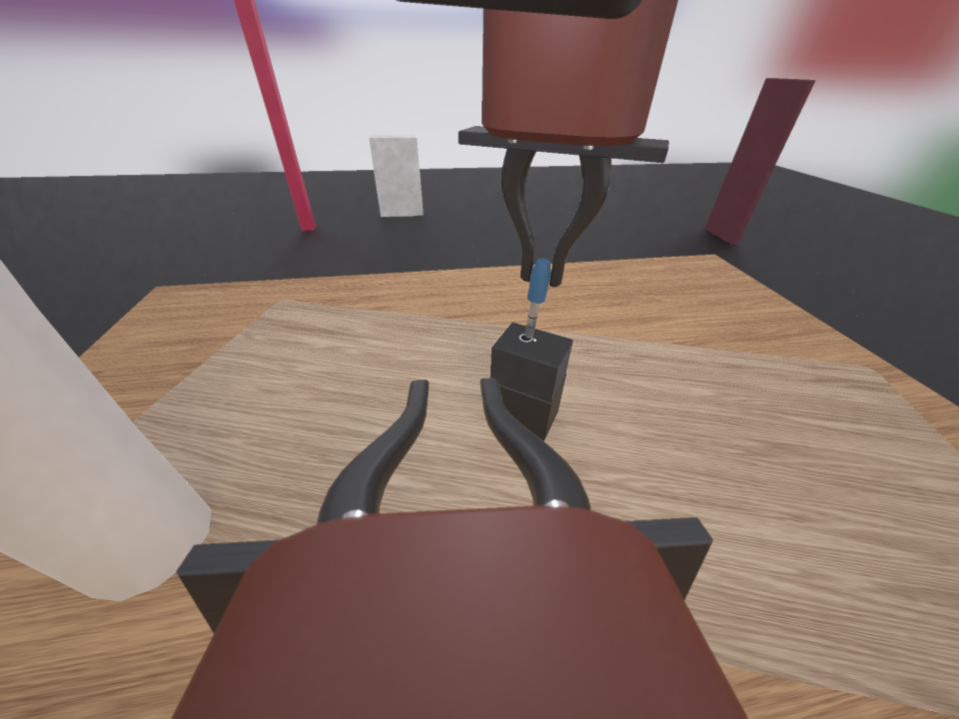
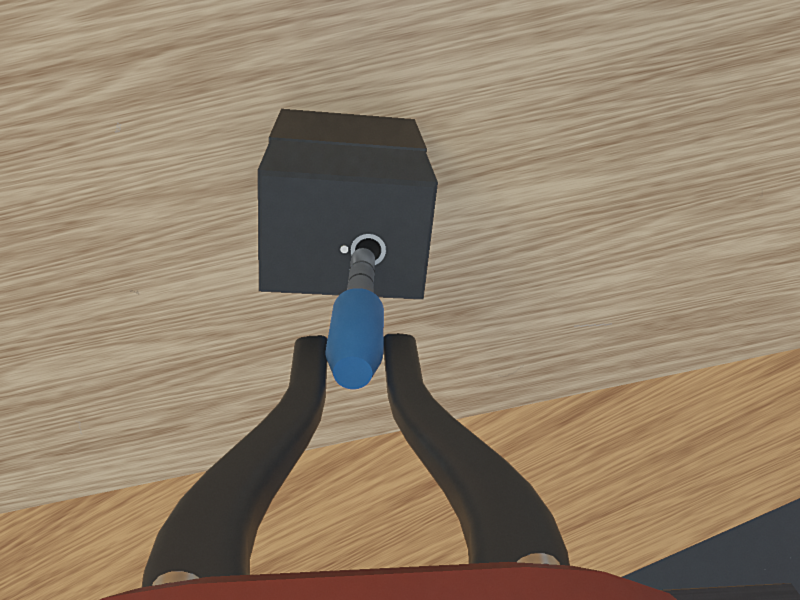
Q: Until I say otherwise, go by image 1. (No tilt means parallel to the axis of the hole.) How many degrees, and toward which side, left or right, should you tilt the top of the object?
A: 3 degrees, left
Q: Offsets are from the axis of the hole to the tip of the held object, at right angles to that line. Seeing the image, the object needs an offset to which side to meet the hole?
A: The left
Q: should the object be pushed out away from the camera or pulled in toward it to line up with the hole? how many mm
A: pulled in toward the camera, 2 mm
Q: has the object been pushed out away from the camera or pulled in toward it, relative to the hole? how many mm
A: pushed out away from the camera, 2 mm
